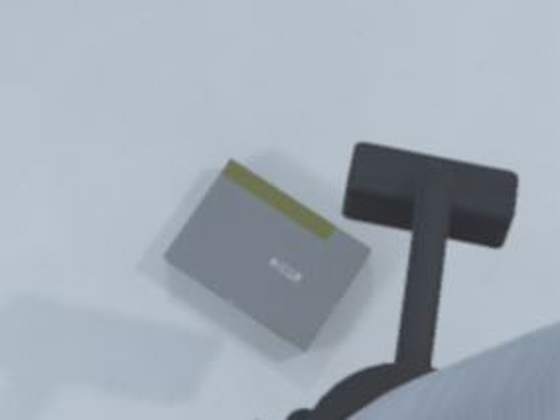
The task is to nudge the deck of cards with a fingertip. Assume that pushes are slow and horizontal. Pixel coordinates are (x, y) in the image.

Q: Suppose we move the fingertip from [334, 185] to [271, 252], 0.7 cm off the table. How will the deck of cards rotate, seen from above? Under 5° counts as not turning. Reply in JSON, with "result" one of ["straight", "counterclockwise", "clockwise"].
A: {"result": "straight"}
